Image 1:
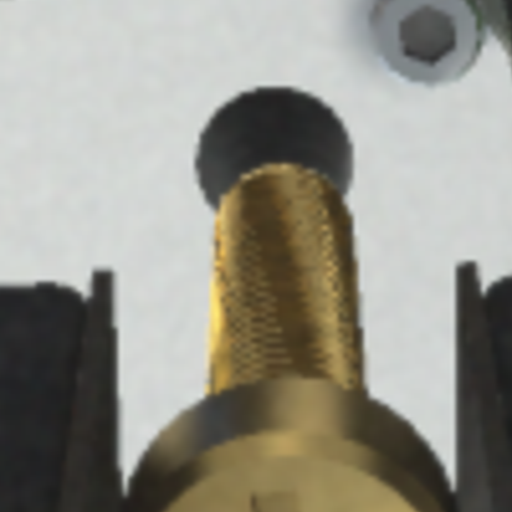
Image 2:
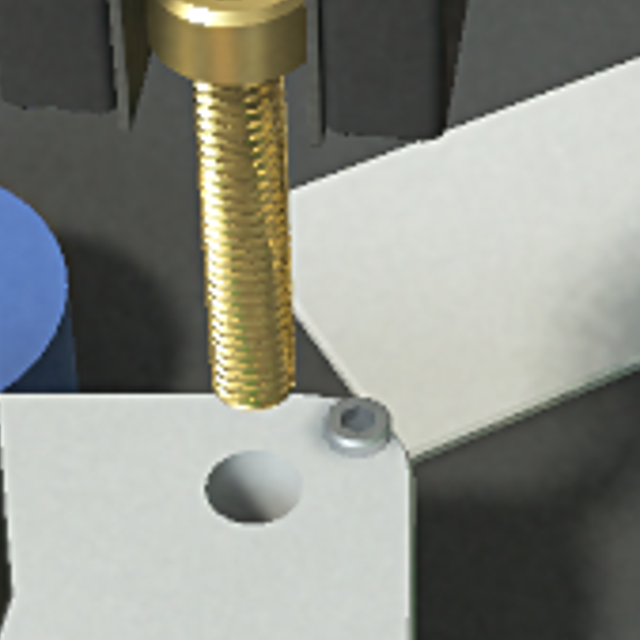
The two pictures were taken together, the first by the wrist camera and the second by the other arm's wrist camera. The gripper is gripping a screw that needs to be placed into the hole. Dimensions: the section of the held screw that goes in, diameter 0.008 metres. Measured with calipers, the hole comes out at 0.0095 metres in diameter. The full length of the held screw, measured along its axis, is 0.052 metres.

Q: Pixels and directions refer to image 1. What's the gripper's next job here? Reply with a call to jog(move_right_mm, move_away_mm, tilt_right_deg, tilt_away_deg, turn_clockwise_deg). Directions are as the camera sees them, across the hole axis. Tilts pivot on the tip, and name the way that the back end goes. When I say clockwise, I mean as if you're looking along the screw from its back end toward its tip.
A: jog(-0.4, 0.5, 0, 0, 0)

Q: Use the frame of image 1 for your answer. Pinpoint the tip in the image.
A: (283, 229)

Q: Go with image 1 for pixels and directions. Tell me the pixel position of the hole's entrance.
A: (275, 163)

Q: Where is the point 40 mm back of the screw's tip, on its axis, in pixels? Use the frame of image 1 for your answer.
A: (288, 498)

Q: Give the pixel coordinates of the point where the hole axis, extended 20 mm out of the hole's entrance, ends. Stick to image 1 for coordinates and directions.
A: (276, 269)

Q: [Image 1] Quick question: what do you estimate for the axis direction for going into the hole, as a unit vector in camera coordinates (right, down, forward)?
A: [0.00, -0.37, 0.93]

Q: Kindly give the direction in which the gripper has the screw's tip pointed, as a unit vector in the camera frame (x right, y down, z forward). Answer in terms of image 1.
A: [0.00, -0.37, 0.93]

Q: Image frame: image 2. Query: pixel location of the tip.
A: (254, 382)

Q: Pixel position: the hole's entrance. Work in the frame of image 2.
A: (254, 487)

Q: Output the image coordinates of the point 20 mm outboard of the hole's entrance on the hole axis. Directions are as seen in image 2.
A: (246, 345)

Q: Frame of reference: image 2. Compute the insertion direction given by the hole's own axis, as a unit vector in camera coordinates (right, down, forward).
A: [-0.02, 0.68, 0.73]

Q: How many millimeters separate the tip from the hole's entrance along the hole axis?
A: 14.4 mm

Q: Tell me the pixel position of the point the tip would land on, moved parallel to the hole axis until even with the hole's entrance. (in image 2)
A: (259, 484)

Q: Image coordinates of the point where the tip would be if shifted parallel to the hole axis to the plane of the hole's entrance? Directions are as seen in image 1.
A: (282, 155)

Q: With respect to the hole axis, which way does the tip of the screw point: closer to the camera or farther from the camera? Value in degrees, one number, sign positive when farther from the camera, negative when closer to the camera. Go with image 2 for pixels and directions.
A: 0
